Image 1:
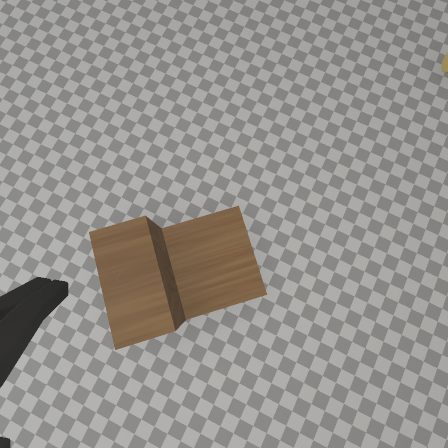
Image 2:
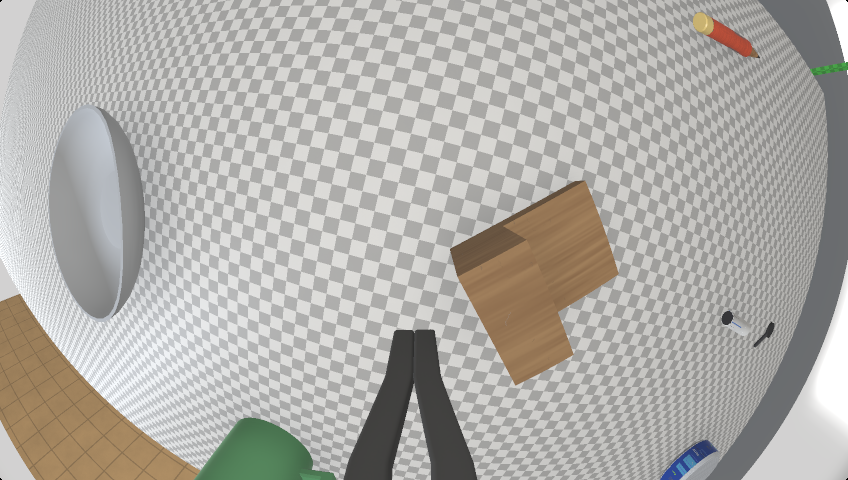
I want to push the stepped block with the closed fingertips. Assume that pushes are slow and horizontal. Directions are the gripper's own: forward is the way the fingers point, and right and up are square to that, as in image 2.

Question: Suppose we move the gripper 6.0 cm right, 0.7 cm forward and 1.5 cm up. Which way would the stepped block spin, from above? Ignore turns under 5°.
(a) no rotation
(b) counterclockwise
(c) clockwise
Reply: a

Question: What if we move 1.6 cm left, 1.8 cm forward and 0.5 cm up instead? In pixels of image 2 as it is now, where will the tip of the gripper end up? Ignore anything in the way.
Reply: [382, 301]

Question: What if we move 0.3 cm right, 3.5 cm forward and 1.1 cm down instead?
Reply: [423, 298]

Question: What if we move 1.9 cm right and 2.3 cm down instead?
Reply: [456, 361]

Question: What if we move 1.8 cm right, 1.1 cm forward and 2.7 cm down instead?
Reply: [451, 348]

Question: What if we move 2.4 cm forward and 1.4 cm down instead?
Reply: [418, 316]

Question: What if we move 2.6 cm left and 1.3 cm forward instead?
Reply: [363, 315]
